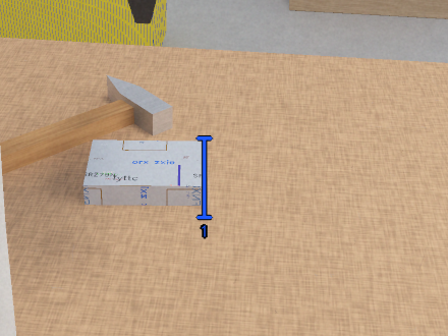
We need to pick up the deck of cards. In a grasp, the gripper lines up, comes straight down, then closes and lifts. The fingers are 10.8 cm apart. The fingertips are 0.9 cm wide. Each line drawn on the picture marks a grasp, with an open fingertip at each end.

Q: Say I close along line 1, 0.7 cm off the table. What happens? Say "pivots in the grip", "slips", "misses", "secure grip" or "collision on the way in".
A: secure grip
